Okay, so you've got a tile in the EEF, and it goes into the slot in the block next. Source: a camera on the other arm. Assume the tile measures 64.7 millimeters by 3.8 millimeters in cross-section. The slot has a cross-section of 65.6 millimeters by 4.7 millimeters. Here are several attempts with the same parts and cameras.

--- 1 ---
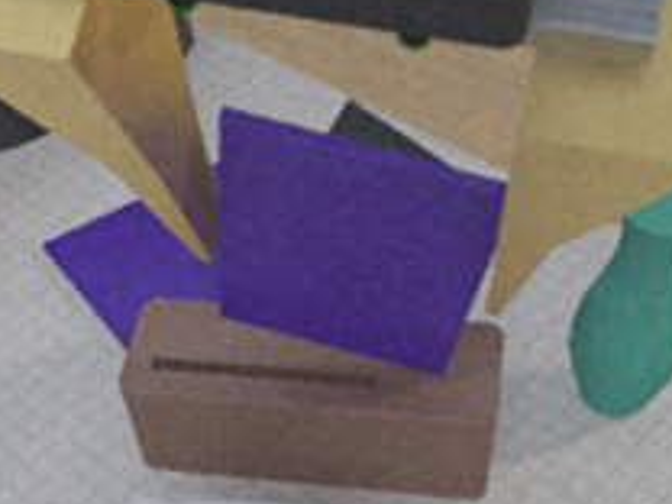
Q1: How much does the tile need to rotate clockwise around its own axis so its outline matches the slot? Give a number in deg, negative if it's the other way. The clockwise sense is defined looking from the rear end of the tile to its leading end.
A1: -5
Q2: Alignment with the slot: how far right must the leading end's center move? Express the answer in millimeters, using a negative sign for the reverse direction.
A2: -20.6
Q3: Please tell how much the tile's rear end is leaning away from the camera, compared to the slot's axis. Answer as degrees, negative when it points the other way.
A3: -15
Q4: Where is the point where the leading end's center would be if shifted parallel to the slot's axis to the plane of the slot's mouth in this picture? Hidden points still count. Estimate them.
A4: (333, 357)
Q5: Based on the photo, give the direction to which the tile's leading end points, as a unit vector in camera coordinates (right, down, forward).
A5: [-0.09, 0.34, 0.94]

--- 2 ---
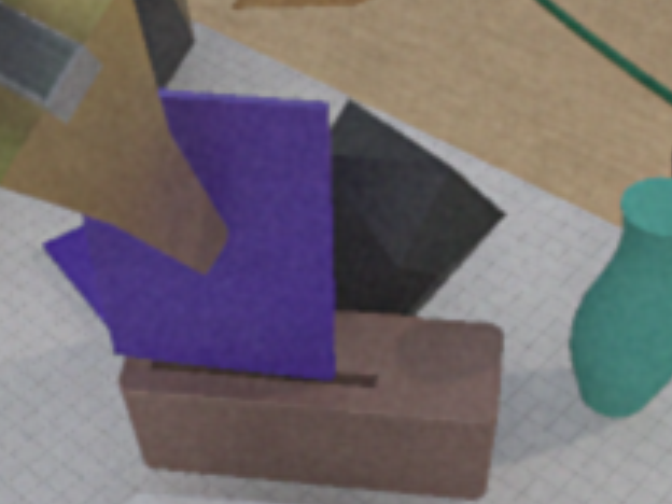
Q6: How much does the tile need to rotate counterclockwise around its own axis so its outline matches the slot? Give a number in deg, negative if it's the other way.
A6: 2
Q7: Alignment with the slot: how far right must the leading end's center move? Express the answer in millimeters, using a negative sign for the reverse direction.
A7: 10.7
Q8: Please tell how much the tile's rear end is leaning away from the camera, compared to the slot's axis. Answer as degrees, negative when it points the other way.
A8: 6
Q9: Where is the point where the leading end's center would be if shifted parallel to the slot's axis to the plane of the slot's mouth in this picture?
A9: (224, 367)
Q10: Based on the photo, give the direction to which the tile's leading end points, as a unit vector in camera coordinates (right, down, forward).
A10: [0.03, 0.66, 0.75]

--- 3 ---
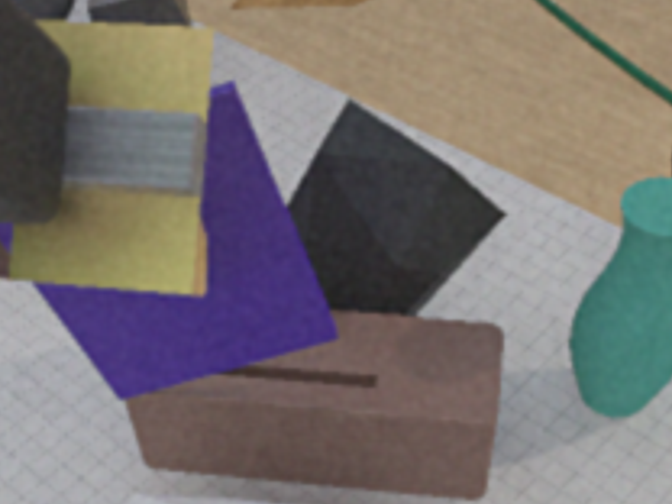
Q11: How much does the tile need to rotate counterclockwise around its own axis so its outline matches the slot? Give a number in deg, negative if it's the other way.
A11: -15
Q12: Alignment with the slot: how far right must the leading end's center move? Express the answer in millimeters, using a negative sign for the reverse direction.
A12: 9.7
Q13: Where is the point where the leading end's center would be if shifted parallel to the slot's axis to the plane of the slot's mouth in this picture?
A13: (230, 384)
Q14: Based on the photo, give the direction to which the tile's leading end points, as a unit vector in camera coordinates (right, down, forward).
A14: [0.28, 0.51, 0.81]

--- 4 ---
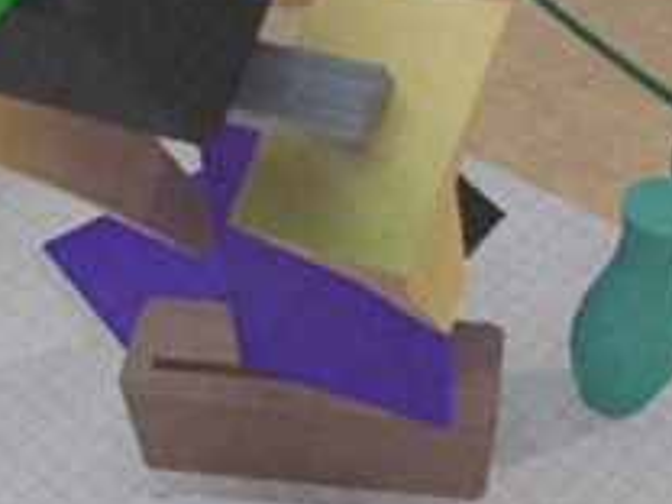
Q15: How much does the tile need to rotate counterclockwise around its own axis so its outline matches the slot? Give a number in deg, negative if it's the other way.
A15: 21
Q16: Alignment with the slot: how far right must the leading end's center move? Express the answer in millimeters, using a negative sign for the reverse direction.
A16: -21.7
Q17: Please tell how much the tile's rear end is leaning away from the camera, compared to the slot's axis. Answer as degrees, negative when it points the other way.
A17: 9
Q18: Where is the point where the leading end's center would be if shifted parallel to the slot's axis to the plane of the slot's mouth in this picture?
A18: (343, 406)
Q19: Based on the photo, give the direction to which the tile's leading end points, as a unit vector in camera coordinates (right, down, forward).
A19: [0.10, 0.68, 0.73]

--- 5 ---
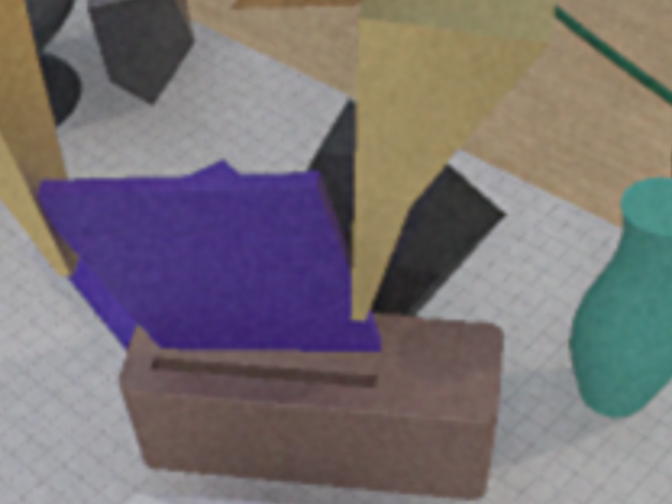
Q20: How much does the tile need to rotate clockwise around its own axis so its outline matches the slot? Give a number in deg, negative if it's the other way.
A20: 0
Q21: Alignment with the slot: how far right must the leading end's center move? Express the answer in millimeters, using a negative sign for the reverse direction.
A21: -2.7
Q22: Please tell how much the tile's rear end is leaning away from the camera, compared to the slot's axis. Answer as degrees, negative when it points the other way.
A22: -17
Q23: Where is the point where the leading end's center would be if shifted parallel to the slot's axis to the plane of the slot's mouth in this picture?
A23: (270, 361)
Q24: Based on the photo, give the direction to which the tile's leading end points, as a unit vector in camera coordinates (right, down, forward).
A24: [0.21, 0.27, 0.94]

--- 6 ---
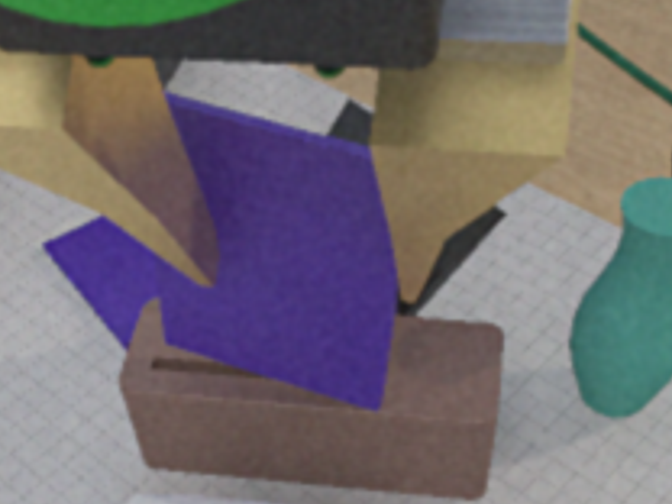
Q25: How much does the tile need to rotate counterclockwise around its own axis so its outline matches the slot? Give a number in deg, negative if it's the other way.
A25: 12
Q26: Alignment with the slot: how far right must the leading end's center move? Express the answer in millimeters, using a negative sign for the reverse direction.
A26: -2.6
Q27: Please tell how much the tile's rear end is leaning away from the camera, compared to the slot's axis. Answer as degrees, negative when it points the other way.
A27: -1
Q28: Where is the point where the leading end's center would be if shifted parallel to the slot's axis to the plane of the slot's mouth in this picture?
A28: (273, 380)
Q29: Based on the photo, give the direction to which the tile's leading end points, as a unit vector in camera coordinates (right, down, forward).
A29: [-0.04, 0.56, 0.83]

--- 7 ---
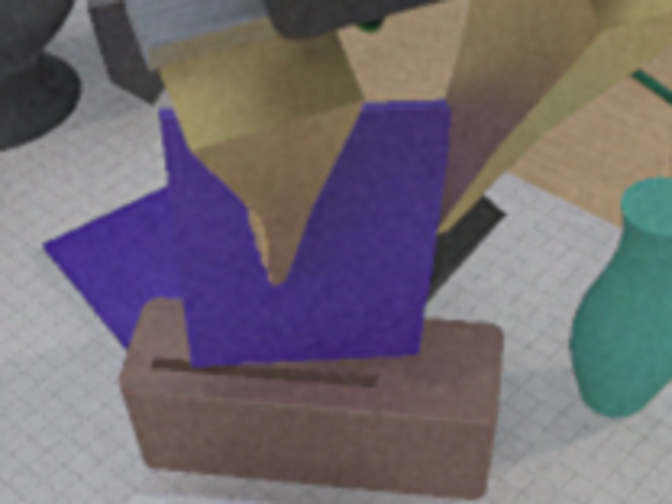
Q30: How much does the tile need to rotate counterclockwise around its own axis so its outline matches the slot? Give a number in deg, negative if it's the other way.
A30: -14
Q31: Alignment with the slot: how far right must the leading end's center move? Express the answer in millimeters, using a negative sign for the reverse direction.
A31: -12.5
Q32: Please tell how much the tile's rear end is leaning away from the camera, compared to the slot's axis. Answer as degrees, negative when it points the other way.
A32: -1
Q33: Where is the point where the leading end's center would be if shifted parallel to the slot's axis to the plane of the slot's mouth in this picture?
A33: (305, 363)
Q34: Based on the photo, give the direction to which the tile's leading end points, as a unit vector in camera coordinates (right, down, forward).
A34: [-0.02, 0.55, 0.83]
